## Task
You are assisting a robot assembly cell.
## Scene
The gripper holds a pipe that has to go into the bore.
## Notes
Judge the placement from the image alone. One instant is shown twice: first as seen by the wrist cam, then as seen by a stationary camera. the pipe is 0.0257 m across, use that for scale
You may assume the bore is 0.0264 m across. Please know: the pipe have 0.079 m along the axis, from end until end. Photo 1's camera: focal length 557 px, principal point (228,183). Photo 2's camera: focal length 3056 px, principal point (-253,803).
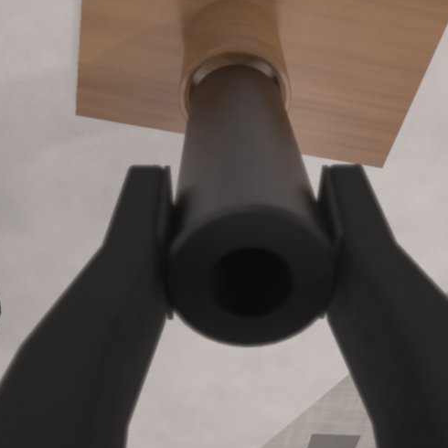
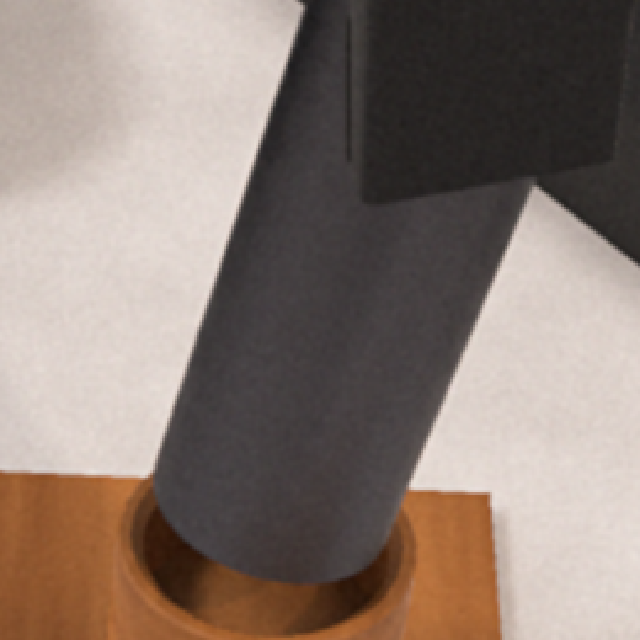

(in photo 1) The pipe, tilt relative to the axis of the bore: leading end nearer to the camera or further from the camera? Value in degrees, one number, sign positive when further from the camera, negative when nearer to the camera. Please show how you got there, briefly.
If it were straight, the pipe would be seen about 29° from end-on
It's seen about 19° from end-on
Its back end leans 29 - 19 = 10° nearer to the camera, so its leading end points further from the camera
Final answer: 10
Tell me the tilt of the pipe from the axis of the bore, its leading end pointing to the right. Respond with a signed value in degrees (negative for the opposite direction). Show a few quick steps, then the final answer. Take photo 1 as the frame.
Leading end at (236,110)
50 mm back along its center line: (243,193)
If it were straight, that would be at (242,230)
The difference has a component of 2.6 px to the right
At about 5.07 px/mm, that's 2.6 / 5.07 = 0.5 mm
Its back end leans asin(0.5 / 50) = 1° that way, so its leading end points to the left
Final answer: -1
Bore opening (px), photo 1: (235,99)
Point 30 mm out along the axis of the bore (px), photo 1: (237,158)
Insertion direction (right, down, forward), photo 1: [-0.01, -0.59, 0.81]
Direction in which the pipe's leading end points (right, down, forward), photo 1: [-0.01, -0.44, 0.90]
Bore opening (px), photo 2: (266,539)
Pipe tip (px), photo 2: (271,498)
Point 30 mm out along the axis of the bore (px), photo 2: (294,325)
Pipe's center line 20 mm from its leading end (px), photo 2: (324,353)
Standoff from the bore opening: 6.3 mm
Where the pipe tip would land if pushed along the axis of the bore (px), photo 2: (265,541)
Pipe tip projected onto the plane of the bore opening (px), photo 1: (235,99)
